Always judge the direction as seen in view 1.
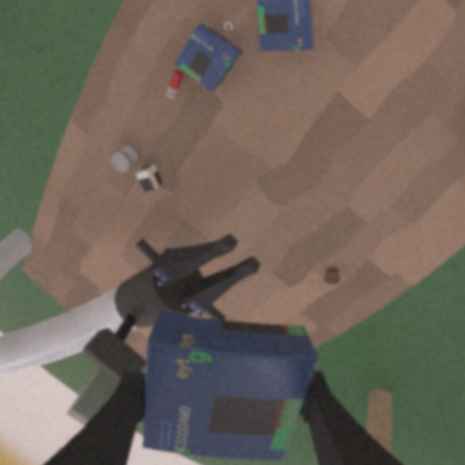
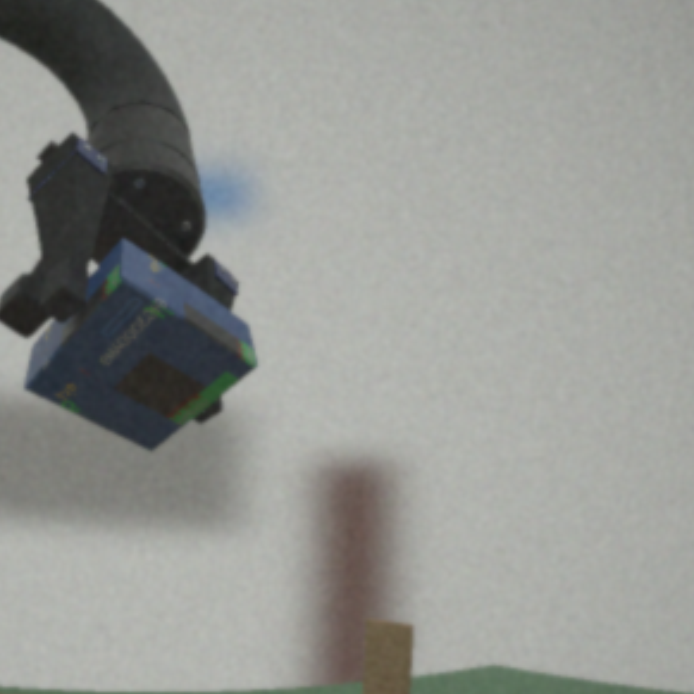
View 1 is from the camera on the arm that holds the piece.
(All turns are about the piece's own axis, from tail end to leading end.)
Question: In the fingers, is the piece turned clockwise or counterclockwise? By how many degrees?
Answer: 8 deg clockwise
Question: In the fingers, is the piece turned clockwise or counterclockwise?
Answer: Clockwise
